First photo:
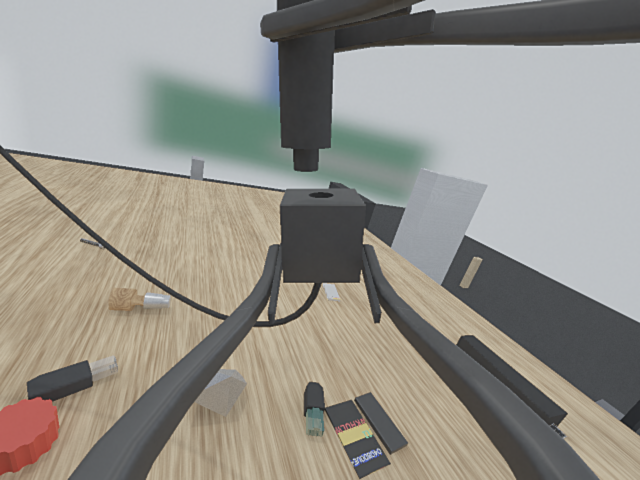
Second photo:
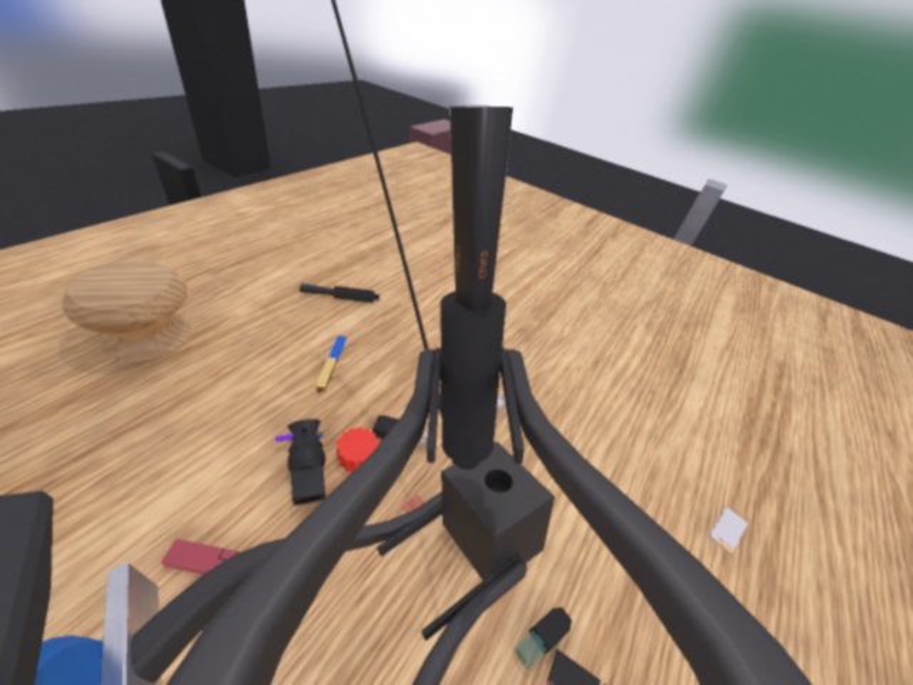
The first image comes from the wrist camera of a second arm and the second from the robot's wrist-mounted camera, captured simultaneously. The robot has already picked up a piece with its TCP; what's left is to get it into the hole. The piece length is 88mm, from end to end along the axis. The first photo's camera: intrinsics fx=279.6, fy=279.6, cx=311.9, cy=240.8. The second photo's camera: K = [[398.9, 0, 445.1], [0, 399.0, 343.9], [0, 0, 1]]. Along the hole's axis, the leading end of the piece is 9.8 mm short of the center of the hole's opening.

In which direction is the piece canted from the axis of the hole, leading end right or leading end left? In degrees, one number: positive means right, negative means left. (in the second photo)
-0.5

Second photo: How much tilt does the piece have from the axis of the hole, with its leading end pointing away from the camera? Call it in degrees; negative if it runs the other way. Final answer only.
+0.4

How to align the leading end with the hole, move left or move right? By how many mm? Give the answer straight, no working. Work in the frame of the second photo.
Right, 10 mm

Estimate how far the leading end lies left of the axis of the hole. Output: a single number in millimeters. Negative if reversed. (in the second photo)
+10

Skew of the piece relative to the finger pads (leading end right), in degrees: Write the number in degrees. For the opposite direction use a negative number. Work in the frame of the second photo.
-0.8

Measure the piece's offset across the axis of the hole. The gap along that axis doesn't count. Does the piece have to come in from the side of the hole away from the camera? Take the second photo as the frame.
No

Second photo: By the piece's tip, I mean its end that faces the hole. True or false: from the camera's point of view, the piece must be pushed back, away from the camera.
True

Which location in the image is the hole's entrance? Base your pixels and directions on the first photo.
(321, 195)

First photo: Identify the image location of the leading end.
(305, 170)

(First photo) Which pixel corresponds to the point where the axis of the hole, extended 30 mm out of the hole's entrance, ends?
(322, 98)

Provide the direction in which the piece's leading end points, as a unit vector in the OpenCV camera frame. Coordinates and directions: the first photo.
[-0.01, 0.92, 0.39]

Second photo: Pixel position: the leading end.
(466, 459)

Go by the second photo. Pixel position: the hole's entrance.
(498, 480)

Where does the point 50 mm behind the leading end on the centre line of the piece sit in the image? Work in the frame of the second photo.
(473, 306)

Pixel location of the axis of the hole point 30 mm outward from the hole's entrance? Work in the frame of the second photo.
(505, 405)

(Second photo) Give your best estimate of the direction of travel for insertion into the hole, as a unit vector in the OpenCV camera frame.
[0.01, 0.85, 0.53]

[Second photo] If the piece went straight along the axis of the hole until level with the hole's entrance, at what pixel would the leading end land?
(466, 482)

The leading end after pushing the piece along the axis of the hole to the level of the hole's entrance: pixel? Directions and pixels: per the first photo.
(306, 201)

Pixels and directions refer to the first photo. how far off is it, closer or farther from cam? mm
closer, 9 mm

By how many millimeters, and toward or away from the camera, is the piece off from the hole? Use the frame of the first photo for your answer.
9 mm toward the camera.
